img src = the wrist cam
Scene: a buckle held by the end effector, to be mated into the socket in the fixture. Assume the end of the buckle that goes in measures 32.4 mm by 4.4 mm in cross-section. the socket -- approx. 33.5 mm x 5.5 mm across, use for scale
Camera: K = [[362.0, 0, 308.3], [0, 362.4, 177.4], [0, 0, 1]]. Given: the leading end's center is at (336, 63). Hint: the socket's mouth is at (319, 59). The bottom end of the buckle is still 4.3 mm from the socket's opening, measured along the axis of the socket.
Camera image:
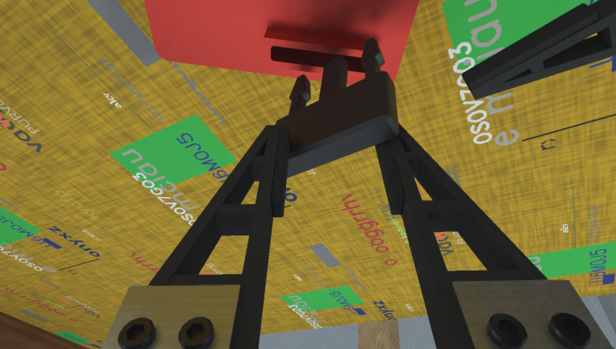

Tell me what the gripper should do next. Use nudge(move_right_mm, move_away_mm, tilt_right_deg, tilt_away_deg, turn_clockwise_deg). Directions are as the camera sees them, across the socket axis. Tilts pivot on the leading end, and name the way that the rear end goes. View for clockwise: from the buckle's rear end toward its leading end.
nudge(-5.7, 1.4, 1, -1, 38)
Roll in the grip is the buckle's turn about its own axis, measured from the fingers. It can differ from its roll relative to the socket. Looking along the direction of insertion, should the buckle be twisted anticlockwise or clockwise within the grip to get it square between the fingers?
clockwise
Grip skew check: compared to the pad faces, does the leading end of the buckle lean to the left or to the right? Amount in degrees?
Right, 6°
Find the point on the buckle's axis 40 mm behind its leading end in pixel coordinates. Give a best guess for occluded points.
(327, 145)
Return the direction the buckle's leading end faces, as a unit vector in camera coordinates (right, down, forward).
[0.11, -0.73, 0.68]
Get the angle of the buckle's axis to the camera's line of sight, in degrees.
30°
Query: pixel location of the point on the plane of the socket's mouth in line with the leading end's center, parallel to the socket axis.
(336, 57)
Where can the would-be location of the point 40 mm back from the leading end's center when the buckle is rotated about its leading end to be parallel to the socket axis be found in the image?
(330, 143)
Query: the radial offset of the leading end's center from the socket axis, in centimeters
0.59 cm
